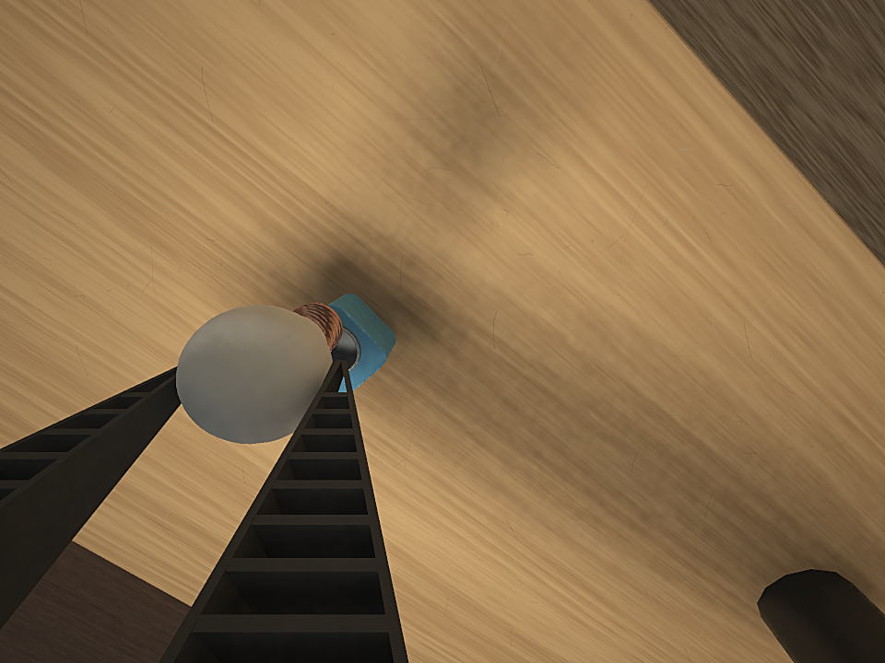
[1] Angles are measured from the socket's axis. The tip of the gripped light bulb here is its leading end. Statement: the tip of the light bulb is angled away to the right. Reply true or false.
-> false
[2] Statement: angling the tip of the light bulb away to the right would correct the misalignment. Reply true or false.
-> true
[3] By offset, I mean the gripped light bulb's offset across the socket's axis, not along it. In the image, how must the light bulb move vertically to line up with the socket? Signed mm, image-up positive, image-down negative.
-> -18.0 mm
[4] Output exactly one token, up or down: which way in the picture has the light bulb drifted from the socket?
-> up
